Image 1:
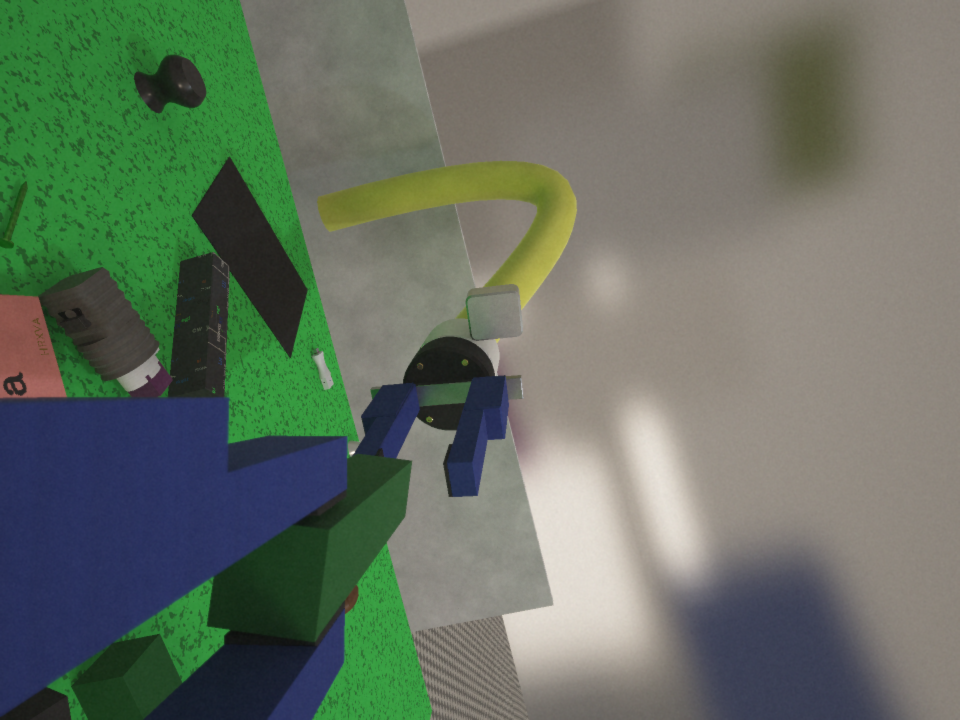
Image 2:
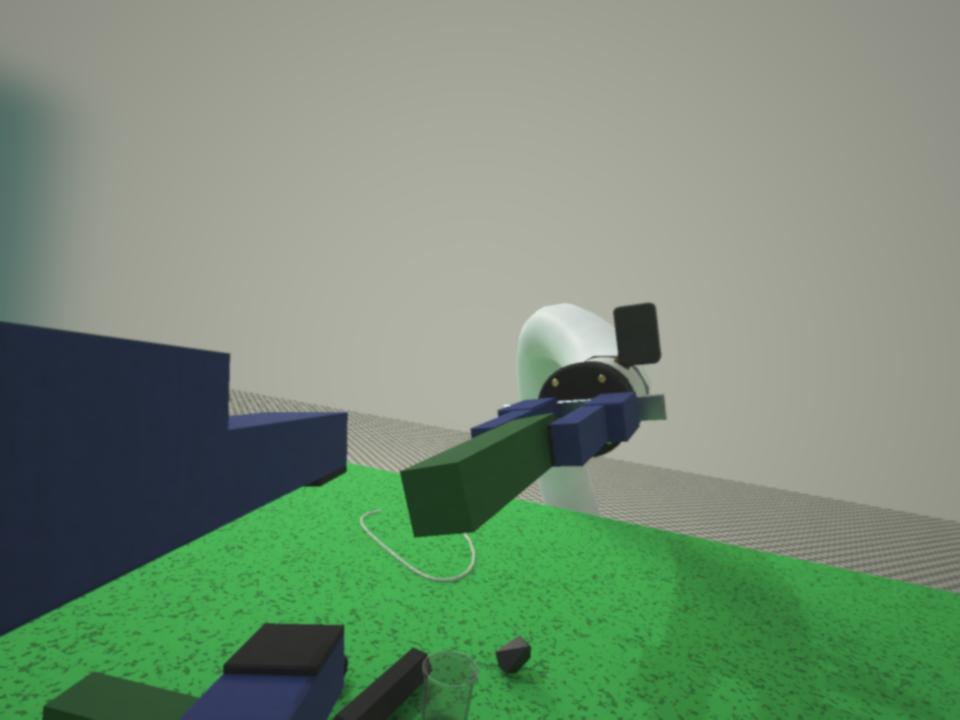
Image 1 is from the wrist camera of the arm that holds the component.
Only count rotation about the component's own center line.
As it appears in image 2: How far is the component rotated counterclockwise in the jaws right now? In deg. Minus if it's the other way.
7

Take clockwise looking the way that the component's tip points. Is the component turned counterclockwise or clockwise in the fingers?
clockwise

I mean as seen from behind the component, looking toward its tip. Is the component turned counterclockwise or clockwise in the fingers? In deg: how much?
clockwise, 7°

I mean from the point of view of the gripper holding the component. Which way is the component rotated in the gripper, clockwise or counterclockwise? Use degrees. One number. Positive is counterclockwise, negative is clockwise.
-7
